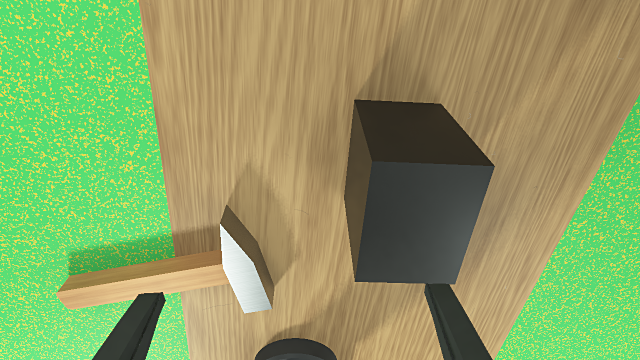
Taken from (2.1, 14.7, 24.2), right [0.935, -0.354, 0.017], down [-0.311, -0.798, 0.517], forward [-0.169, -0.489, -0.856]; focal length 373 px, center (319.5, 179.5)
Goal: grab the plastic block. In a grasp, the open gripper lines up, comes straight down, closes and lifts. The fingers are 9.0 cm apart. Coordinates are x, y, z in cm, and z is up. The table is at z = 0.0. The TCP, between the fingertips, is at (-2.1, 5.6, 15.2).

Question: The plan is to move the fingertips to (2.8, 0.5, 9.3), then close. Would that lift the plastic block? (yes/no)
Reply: no

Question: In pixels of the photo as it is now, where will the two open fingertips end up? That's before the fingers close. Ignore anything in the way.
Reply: (336, 248) and (507, 242)

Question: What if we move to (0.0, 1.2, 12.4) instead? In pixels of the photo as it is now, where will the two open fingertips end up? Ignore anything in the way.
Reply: (278, 300) and (474, 293)

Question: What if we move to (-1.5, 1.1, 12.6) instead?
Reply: (247, 313) and (443, 306)

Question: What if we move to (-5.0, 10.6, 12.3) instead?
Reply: (44, 165) and (293, 157)

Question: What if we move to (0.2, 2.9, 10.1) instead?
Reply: (271, 238) and (455, 232)
